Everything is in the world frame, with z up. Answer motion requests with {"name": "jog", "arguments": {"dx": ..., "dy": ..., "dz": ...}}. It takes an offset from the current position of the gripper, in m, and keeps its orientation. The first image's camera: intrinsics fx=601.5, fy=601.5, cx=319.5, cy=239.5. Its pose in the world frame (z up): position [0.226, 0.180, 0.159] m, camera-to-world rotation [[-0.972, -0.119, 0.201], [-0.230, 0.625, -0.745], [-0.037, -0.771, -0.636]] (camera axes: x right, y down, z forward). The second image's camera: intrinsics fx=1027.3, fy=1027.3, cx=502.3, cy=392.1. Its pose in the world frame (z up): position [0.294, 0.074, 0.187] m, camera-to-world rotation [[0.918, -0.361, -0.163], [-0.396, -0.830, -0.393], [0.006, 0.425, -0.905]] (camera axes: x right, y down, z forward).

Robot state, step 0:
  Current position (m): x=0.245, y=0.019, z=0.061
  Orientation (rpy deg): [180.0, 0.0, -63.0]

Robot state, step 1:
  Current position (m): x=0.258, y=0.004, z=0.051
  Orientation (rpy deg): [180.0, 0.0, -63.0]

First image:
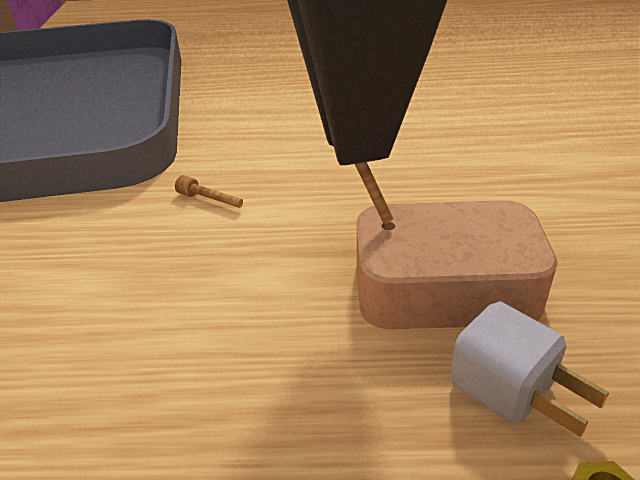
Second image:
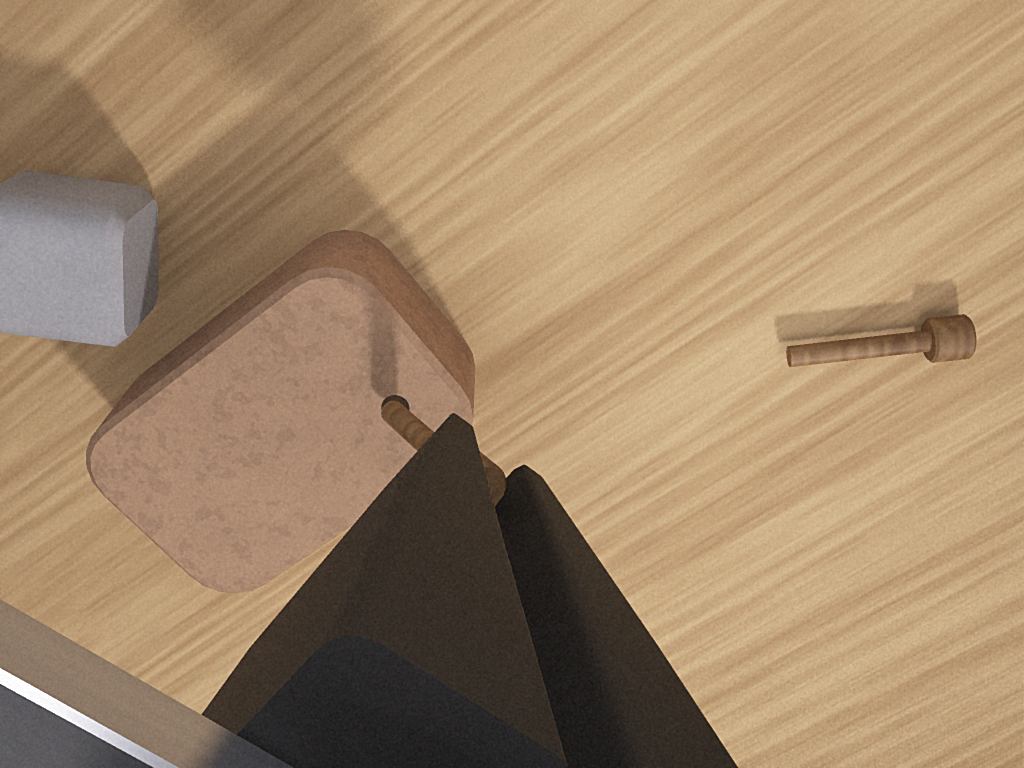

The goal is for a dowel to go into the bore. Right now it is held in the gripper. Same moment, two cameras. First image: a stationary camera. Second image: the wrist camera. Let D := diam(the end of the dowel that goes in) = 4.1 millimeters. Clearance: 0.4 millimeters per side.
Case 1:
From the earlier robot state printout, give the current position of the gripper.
x=0.258, y=0.004, z=0.051

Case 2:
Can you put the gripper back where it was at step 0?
{"name": "jog", "arguments": {"dx": -0.013, "dy": 0.015, "dz": 0.010}}

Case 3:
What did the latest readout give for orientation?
[180.0, 0.0, -63.0]
